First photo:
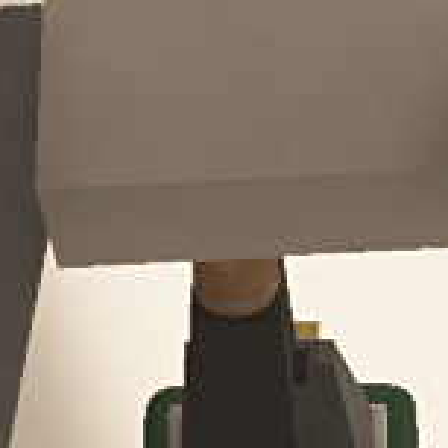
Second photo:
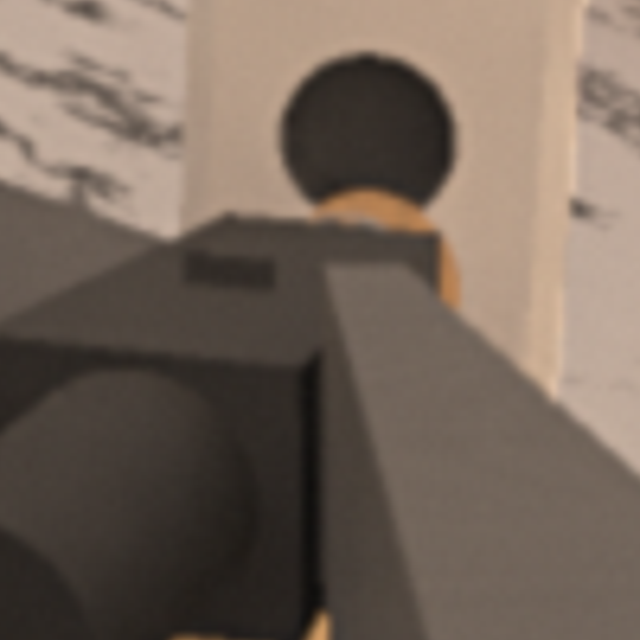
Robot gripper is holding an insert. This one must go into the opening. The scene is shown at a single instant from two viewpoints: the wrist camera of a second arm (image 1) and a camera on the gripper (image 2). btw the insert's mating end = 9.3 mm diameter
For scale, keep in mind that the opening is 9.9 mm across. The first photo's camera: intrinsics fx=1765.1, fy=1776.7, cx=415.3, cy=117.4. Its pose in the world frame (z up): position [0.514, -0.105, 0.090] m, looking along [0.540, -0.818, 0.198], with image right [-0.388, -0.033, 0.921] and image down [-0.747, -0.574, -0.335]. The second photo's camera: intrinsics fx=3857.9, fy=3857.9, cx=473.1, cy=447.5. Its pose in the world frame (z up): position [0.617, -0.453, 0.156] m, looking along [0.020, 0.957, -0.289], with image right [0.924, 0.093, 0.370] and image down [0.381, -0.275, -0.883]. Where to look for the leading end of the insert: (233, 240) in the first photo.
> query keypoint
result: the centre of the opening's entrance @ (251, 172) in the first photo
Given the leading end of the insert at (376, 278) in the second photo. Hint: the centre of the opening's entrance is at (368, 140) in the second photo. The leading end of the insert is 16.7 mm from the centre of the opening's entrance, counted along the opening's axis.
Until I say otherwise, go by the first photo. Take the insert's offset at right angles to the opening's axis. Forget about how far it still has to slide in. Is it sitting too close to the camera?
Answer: No
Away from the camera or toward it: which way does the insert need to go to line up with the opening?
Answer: toward
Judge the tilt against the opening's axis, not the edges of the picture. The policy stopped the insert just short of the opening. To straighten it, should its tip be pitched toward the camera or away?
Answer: Its tip should be pitched toward the camera.
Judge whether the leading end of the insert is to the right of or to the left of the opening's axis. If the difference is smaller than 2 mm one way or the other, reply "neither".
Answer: left
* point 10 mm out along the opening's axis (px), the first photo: (255, 223)
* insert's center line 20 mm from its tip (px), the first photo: (241, 361)
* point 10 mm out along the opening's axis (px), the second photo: (352, 191)
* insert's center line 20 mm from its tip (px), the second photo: (241, 400)
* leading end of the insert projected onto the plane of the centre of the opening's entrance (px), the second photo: (401, 187)
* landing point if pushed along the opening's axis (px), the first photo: (224, 156)
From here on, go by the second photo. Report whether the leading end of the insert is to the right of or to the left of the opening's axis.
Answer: right
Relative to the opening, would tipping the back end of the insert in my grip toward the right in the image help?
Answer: Yes
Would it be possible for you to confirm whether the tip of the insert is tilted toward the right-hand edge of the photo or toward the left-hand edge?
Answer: It is tilted toward the right-hand edge.
